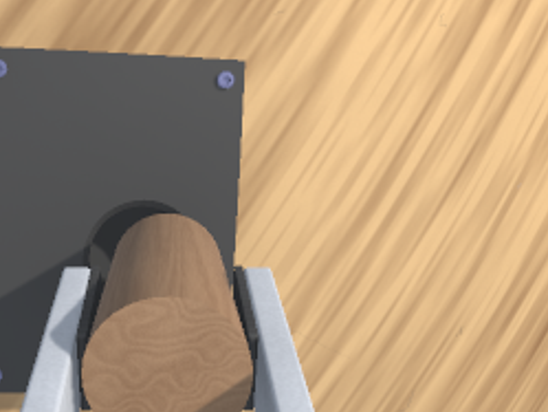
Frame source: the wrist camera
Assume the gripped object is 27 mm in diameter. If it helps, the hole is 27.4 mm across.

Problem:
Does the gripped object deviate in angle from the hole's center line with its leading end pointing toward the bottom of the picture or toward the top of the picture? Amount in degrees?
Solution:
0 degrees

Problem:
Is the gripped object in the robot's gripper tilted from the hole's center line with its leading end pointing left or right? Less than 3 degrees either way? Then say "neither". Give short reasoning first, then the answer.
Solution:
Leading end at (167, 265)
50 mm back along its center line: (167, 334)
If it were straight, that would be at (231, 331)
The difference has a component of 62.6 px left
At about 5.24 px/mm, that's 62.6 / 5.24 = 11.9 mm
Its rear end leans asin(11.9 / 50) = 14° that way, so its leading end points right
=> Right

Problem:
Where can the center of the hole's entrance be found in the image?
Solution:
(142, 258)

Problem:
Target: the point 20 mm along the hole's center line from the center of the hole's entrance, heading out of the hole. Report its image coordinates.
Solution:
(159, 278)

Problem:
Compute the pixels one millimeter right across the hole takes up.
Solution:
3.7

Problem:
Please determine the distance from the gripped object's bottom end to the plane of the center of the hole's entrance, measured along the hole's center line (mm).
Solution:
10.3

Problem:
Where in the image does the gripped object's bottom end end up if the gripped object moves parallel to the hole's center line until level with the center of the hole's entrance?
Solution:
(157, 256)
